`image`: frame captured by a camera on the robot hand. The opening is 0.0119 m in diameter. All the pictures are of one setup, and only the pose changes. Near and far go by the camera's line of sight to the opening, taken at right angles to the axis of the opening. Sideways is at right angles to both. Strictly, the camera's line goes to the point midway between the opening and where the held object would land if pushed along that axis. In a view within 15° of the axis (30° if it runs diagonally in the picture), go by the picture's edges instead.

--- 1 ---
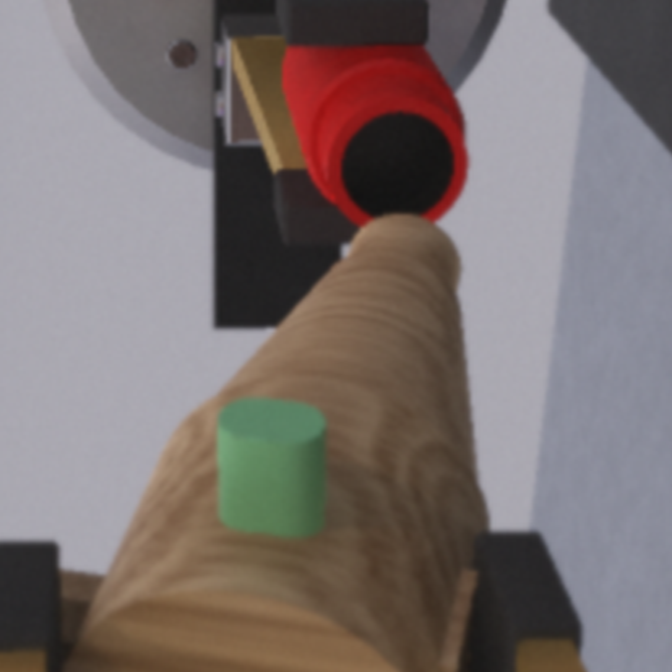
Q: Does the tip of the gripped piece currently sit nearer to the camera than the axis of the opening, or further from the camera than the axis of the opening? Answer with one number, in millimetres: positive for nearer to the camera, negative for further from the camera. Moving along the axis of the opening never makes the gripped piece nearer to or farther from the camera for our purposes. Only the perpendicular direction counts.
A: -3.0

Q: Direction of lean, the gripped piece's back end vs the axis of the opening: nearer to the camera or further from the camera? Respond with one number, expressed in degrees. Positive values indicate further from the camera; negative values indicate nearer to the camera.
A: 4.2
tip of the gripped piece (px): [405, 262]
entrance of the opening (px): [397, 167]
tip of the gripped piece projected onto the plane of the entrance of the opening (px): [382, 204]

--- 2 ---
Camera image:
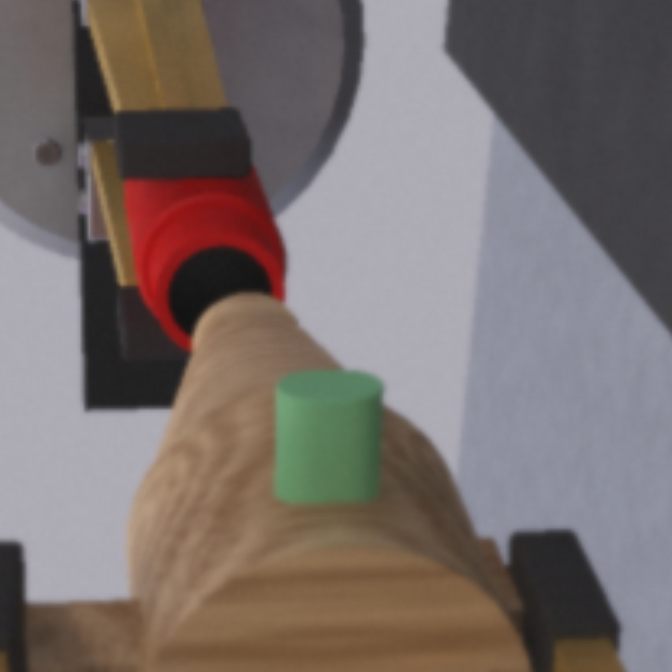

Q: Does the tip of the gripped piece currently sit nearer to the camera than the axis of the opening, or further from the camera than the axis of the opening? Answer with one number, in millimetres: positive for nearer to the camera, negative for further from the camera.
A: 4.0

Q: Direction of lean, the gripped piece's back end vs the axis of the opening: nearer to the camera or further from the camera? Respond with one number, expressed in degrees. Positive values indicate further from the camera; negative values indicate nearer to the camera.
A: 2.4
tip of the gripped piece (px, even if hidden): [247, 342]
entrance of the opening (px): [220, 296]
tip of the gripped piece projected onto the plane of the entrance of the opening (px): [223, 260]

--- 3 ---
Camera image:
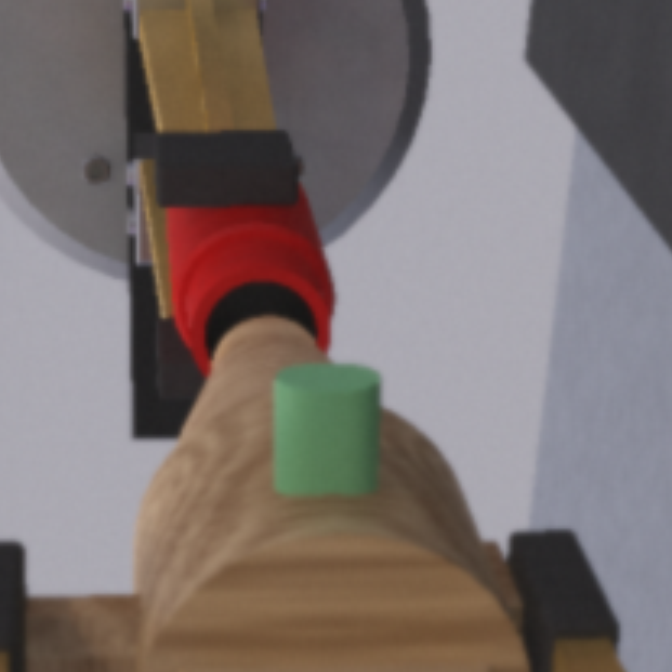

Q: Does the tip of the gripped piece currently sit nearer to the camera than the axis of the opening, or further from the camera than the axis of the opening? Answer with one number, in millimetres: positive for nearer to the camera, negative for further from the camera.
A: 0.0

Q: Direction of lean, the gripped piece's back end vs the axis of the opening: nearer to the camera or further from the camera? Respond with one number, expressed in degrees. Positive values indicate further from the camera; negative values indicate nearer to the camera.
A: 0.0
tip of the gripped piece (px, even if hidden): [267, 366]
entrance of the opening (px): [260, 334]
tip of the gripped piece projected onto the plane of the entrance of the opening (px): [260, 334]

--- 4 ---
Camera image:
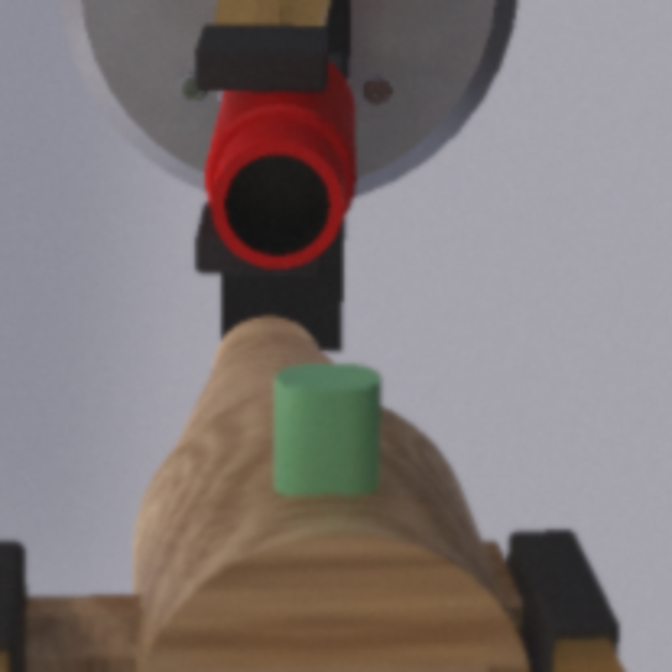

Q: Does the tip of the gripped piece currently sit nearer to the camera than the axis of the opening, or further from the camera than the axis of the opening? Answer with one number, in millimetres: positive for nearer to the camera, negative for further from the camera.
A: -7.7

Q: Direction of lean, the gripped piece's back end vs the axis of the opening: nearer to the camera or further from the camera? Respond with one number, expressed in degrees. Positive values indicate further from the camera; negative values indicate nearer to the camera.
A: -0.9
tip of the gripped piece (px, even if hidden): [267, 366]
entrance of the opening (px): [277, 205]
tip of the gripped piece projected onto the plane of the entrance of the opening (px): [277, 271]

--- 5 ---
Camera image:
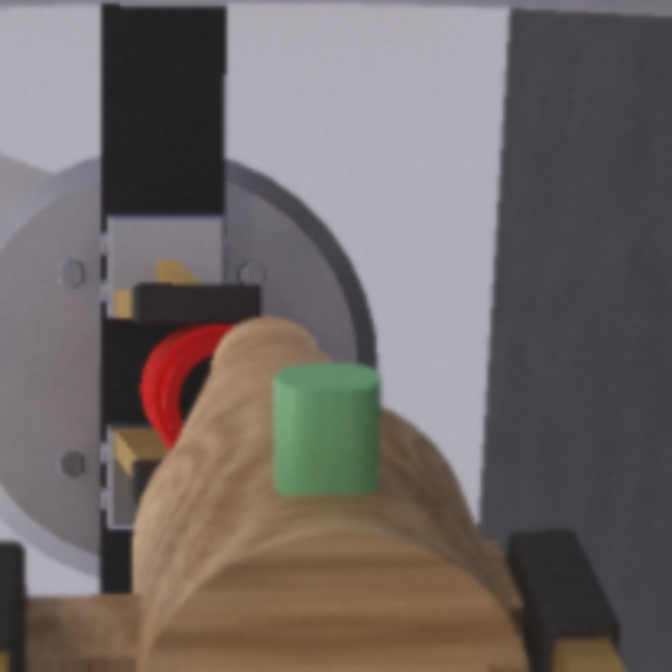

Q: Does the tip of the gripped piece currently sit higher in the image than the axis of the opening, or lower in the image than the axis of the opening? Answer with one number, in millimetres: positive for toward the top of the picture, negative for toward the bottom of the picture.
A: 5.0

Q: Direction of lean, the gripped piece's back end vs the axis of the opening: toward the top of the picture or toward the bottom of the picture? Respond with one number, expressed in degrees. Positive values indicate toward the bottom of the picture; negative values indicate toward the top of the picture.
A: 19.3
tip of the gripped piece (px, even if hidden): [267, 366]
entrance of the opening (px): [229, 402]
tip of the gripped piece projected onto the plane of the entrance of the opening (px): [242, 359]

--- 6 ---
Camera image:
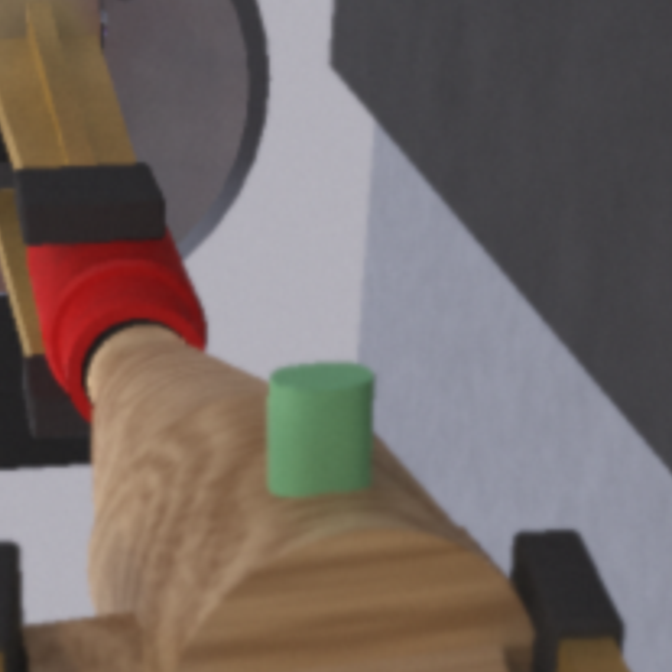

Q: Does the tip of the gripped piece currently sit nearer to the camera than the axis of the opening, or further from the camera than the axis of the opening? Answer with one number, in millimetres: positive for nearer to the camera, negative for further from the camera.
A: 2.8
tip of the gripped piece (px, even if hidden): [141, 376]
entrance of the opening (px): [137, 372]
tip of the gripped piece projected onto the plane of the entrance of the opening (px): [132, 348]

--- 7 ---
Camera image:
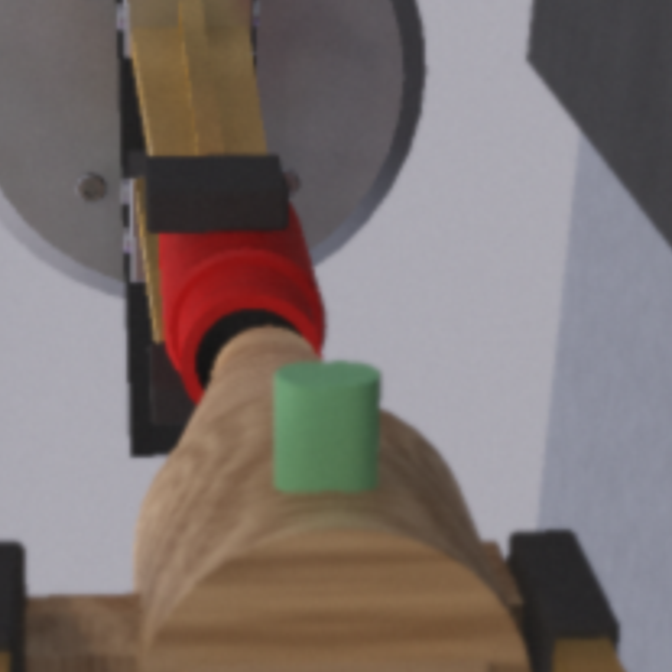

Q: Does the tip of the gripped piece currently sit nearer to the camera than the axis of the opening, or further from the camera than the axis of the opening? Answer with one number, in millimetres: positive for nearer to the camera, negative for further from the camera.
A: 1.0

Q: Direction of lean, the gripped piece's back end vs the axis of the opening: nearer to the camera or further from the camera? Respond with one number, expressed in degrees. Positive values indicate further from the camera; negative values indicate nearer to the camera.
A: -1.2
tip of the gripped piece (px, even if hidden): [267, 377]
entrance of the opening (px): [251, 361]
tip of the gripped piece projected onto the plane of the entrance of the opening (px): [262, 350]
